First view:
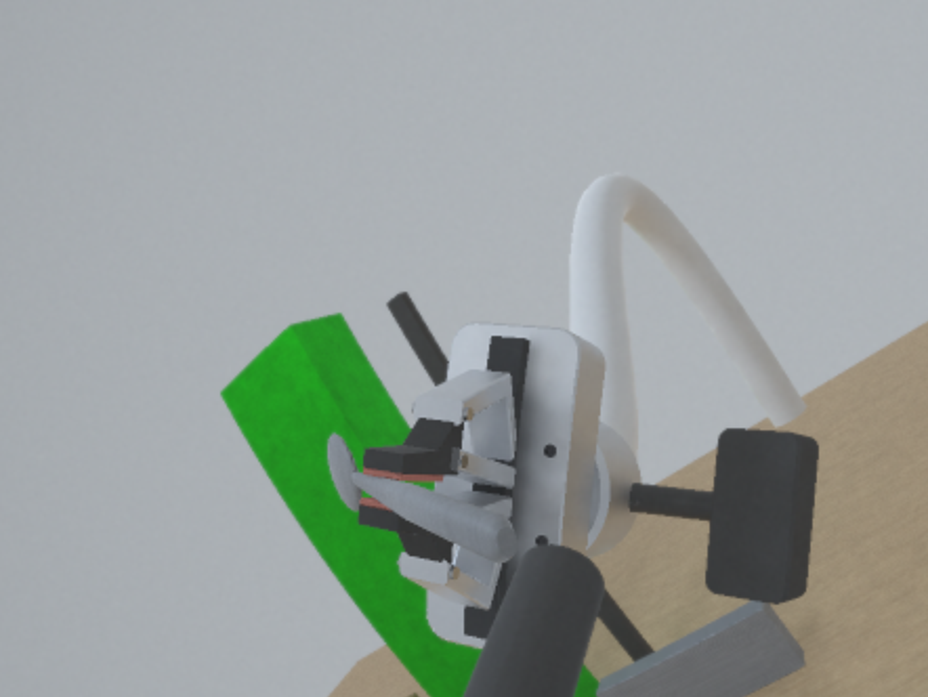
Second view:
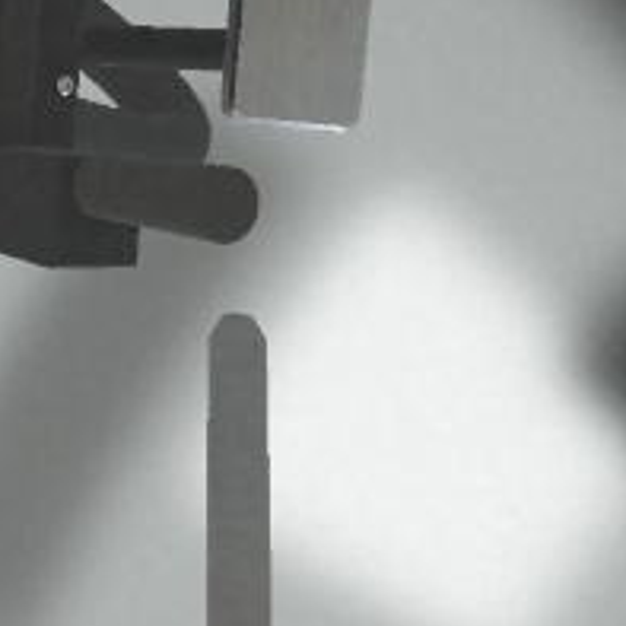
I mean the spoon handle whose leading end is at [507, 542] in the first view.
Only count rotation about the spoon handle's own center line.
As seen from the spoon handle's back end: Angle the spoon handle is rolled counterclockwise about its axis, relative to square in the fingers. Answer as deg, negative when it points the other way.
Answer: -21
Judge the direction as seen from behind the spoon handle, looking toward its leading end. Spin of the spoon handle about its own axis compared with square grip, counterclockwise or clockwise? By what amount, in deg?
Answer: Clockwise, 21°
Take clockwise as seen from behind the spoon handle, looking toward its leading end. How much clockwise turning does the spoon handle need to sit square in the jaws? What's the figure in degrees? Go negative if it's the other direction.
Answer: -21
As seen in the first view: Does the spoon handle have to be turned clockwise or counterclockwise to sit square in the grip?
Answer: Clockwise
